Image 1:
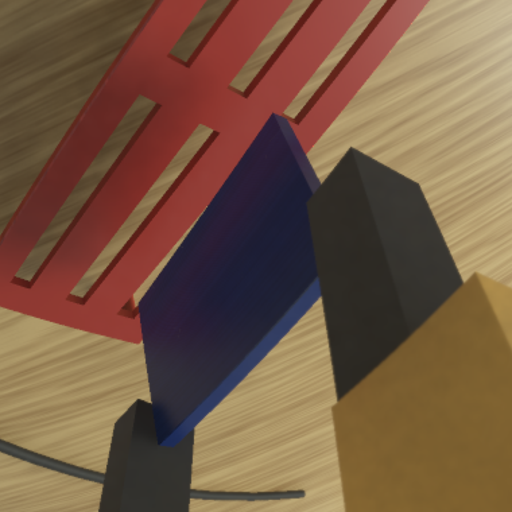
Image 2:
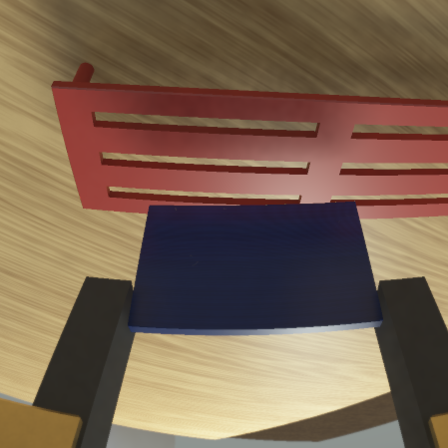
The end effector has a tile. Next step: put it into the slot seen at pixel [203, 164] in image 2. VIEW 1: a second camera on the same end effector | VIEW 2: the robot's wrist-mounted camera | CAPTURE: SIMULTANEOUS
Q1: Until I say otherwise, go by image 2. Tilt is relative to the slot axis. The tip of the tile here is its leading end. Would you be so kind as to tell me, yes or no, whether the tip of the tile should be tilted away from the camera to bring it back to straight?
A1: No

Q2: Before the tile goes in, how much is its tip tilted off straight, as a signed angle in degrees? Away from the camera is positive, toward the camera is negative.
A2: +4°

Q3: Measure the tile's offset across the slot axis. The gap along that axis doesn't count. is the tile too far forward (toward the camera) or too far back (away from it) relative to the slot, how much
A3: too far back, 8.7 mm

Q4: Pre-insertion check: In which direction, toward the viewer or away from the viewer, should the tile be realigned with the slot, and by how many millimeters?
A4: Toward the viewer, 8.7 mm

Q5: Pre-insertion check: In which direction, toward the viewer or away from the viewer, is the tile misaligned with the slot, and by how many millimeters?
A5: Away from the viewer, 8.7 mm

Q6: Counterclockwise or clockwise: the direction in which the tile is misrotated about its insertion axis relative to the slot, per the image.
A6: counterclockwise

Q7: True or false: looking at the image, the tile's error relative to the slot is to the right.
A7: True

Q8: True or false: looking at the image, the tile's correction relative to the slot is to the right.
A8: False

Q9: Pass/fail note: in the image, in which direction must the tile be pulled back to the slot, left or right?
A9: Left
